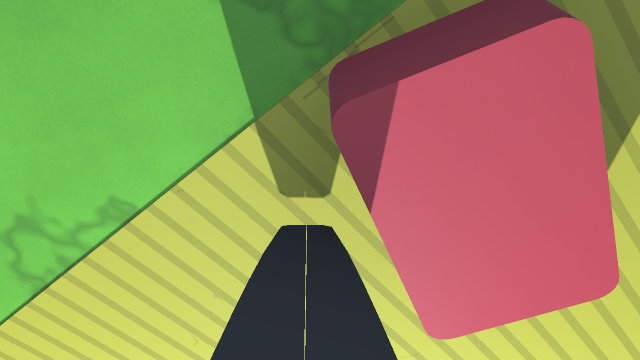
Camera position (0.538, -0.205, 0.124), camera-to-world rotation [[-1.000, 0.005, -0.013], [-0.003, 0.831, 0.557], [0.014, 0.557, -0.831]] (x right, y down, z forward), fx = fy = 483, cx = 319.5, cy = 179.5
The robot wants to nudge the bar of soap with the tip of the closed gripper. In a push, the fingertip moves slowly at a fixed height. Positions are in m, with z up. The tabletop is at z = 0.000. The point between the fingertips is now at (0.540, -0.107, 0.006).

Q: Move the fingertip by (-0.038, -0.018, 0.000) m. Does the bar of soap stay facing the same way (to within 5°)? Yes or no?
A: Yes

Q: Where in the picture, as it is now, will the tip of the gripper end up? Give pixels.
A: (433, 183)

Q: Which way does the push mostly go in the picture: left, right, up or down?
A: right

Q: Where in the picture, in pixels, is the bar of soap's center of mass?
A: (477, 185)

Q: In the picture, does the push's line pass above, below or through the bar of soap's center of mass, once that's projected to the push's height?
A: Through it

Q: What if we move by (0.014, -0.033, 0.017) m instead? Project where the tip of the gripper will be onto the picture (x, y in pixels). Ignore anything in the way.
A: (246, 172)
